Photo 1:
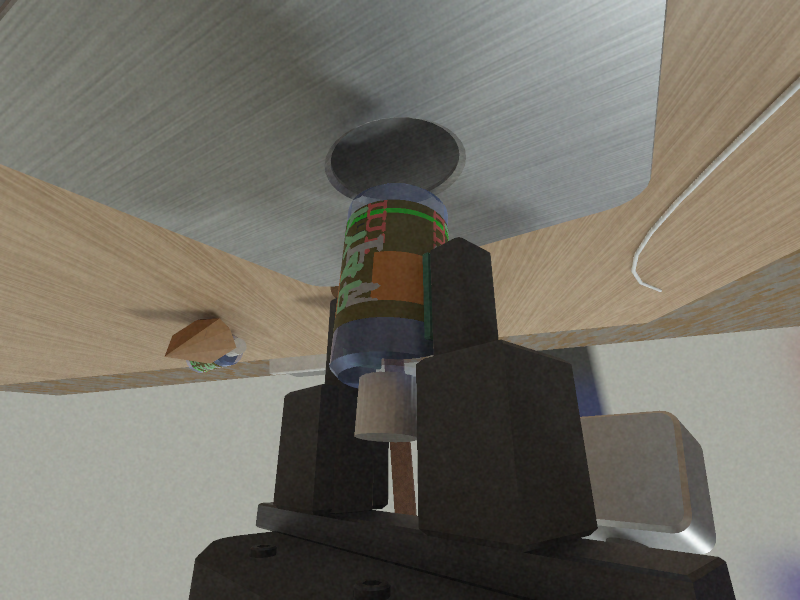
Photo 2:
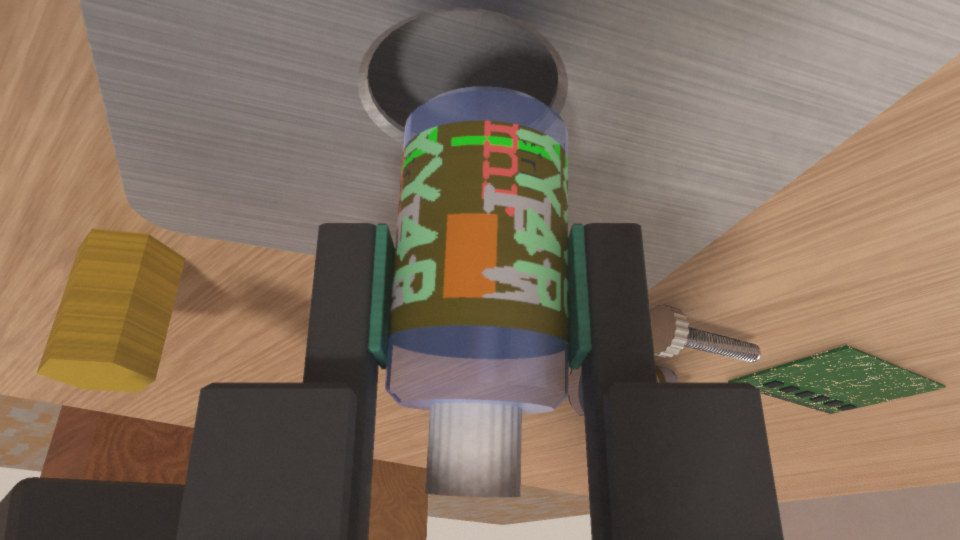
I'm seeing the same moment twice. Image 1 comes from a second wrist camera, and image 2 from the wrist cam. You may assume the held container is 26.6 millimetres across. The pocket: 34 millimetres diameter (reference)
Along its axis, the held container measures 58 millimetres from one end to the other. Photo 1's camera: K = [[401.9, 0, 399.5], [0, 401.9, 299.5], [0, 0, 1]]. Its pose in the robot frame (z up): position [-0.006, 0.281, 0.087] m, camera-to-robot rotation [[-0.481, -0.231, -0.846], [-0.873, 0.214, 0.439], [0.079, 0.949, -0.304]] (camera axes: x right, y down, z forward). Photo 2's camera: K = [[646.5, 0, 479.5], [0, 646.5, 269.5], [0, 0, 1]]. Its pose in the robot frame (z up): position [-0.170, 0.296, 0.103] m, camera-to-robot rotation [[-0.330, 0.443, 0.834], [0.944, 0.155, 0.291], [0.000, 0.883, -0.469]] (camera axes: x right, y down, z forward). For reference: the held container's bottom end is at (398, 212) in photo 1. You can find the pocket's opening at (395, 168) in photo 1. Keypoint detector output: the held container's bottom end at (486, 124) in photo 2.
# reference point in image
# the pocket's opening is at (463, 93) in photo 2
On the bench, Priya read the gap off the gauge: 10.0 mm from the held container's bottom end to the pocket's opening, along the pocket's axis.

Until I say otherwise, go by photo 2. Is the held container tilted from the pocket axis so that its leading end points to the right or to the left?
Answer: right
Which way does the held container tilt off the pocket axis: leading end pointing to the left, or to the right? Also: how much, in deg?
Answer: 1.9° right
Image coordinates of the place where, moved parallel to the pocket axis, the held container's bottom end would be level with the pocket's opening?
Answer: (486, 79)
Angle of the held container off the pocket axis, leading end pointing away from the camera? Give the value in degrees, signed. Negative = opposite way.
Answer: -10.9
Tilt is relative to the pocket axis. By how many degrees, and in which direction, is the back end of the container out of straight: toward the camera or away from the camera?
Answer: 10.9°, away from the camera
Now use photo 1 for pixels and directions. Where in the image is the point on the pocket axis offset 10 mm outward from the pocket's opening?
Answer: (398, 201)
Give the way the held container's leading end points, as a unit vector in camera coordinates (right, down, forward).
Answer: [0.04, -0.89, 0.45]
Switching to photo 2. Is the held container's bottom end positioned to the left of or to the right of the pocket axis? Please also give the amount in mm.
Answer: 4 mm right
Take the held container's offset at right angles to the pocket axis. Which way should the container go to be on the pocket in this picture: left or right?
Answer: left
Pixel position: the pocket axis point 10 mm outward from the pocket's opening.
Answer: (462, 138)
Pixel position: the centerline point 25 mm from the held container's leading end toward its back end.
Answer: (481, 268)
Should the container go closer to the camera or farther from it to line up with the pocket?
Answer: Farther
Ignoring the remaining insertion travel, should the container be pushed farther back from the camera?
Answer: Yes.
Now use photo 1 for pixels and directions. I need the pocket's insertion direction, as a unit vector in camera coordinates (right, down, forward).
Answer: [-0.08, -0.95, 0.30]
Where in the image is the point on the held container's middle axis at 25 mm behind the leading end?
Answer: (394, 294)
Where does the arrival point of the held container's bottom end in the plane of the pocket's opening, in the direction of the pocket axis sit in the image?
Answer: (395, 180)
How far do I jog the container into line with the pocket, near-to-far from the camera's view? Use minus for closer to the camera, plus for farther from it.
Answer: -5 mm
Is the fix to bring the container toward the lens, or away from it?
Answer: Toward the lens, 5 mm.
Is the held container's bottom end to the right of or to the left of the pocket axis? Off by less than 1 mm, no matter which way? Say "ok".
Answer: ok
